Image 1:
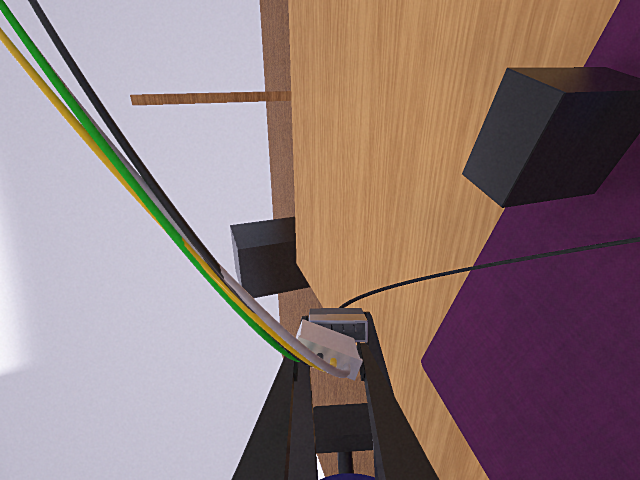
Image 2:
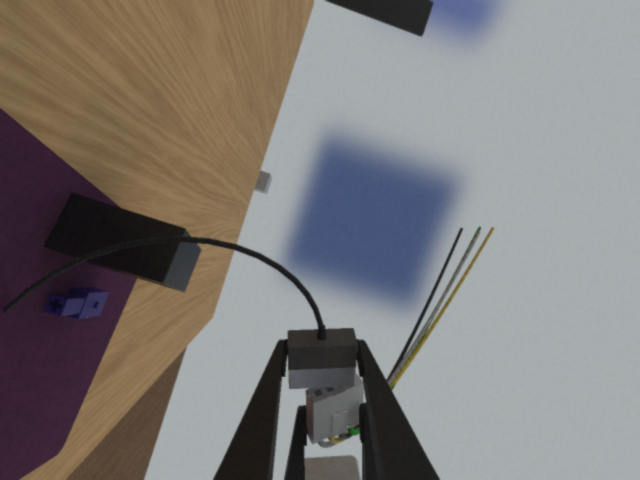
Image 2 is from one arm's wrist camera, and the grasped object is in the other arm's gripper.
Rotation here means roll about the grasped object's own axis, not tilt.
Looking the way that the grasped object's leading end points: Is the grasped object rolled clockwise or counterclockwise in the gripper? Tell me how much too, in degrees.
22° clockwise
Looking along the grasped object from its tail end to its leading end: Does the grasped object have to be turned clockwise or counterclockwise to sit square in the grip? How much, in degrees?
22° counterclockwise
